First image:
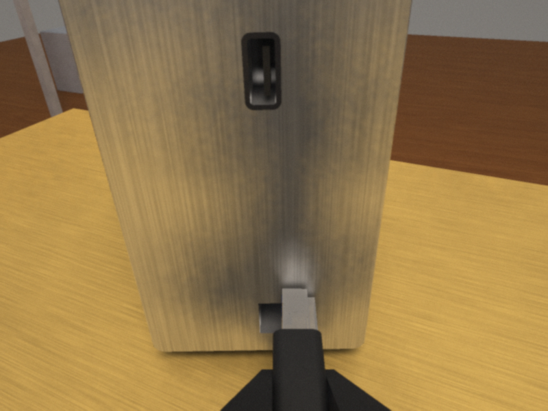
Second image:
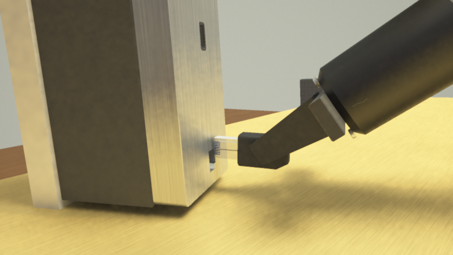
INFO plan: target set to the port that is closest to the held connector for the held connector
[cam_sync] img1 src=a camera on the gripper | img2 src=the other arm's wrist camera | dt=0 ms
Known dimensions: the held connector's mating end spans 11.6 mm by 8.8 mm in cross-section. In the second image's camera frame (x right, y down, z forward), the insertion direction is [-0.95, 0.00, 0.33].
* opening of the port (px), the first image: (271, 318)
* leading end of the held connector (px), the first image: (293, 302)
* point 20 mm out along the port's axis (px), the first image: (271, 381)
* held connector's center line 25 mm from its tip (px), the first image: (297, 389)
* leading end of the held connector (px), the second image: (215, 146)
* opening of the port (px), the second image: (211, 160)
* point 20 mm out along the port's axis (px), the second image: (245, 161)
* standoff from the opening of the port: 0.5 mm
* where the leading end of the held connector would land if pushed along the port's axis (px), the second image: (214, 146)
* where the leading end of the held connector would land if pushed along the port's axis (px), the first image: (293, 301)
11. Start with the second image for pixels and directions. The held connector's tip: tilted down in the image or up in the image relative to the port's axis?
up
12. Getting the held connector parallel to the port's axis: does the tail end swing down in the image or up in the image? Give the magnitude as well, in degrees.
up, 3.5 degrees
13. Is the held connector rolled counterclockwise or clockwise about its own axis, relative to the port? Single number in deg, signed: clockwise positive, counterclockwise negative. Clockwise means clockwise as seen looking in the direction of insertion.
1.4
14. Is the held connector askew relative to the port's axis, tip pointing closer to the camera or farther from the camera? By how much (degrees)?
closer, 0.7 degrees
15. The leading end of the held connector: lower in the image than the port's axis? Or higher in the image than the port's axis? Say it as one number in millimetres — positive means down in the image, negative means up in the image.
-8.0
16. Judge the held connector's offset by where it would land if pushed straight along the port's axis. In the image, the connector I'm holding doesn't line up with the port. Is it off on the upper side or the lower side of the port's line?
upper
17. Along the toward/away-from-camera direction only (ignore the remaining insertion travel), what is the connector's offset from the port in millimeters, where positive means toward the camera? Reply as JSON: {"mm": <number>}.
{"mm": -4.3}
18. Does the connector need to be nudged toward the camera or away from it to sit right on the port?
Toward it
